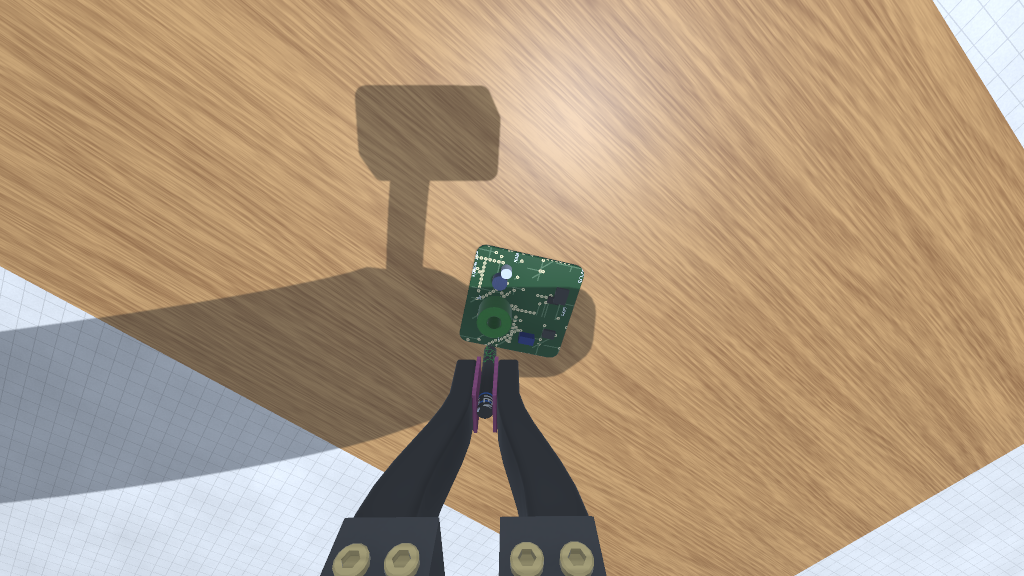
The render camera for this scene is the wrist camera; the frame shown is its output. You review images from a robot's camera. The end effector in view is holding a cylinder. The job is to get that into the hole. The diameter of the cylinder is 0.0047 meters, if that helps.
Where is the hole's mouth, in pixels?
(494, 323)

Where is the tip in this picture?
(490, 346)

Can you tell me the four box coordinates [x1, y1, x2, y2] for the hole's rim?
[487, 317, 501, 329]

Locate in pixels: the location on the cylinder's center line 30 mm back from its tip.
(486, 397)

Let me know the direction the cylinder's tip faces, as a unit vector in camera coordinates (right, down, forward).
[-0.01, -0.39, 0.92]

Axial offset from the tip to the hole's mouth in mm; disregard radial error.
26.7 mm

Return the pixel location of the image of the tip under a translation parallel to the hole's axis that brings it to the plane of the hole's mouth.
(493, 315)

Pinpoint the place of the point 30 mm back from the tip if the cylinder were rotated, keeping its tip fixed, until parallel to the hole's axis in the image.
(486, 397)

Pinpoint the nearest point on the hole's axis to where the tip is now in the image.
(491, 355)

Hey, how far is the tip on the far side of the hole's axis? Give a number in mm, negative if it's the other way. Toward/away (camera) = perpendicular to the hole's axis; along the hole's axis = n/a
-4.2

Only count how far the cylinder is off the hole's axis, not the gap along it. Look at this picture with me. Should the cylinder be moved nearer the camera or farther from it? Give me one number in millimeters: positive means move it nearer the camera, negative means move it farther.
-4.2 mm

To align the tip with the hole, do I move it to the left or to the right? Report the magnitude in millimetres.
Right, 0.6 mm

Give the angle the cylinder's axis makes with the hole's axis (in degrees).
0 deg

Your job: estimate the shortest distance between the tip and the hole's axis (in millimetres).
4.2 mm
